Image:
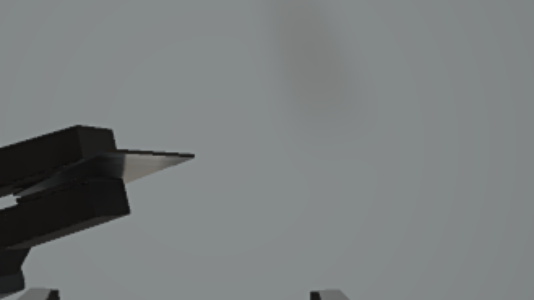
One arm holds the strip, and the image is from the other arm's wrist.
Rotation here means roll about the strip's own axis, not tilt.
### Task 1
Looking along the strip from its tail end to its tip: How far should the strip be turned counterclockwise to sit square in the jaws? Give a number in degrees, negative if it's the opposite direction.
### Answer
-8

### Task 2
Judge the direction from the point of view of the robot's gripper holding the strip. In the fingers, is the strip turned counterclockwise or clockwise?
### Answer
counterclockwise
